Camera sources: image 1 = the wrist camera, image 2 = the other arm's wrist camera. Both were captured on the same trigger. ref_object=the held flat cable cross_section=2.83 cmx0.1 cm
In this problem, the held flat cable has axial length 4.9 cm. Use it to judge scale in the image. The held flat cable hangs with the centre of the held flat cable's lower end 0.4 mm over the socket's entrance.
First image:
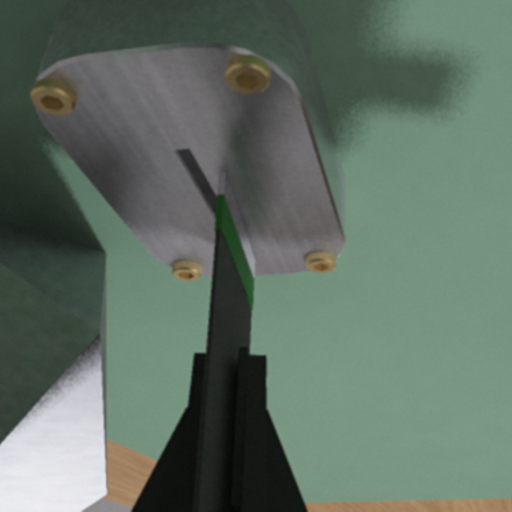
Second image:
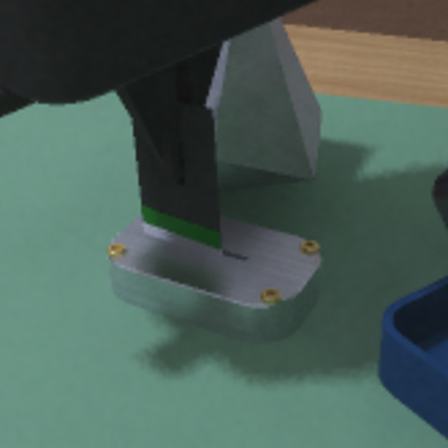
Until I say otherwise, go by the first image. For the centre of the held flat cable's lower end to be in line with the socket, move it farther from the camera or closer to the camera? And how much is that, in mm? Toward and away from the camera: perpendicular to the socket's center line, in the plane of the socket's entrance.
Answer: 3.8 mm closer
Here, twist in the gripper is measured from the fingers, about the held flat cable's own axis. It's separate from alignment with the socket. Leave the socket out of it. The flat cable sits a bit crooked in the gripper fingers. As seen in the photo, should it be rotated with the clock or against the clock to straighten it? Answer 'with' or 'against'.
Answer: with
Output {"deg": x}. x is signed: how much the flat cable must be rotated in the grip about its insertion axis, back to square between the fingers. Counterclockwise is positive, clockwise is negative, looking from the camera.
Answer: {"deg": -12}
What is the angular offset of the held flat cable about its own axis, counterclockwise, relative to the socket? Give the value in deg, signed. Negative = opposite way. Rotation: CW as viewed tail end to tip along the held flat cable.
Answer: -6
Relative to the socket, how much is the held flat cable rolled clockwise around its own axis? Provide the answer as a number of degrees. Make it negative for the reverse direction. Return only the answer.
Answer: 6
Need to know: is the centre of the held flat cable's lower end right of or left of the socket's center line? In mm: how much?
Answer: 4.5 mm right
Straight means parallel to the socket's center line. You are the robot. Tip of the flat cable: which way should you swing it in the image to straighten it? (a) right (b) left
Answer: a
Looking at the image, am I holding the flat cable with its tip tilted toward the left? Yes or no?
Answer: Yes
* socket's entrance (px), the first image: (213, 203)
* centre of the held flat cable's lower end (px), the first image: (239, 220)
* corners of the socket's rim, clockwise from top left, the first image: (176, 151), (188, 149), (243, 246), (233, 246)
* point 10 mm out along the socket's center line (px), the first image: (206, 258)
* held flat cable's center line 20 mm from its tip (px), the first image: (232, 333)
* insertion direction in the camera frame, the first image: [0.03, -0.84, 0.54]
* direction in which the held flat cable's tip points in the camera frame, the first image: [-0.01, -0.84, 0.55]
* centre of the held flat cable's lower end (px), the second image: (182, 245)
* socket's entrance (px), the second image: (202, 246)
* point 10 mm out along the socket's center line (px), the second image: (200, 217)
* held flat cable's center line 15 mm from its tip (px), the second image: (178, 203)
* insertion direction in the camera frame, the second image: [0.07, 0.87, 0.48]
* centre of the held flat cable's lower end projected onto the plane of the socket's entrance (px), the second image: (182, 247)
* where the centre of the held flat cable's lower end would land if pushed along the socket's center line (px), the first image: (239, 218)
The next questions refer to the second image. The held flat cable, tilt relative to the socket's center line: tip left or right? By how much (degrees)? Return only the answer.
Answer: 1 degree right
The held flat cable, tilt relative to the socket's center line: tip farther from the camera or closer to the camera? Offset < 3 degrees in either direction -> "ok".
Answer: ok
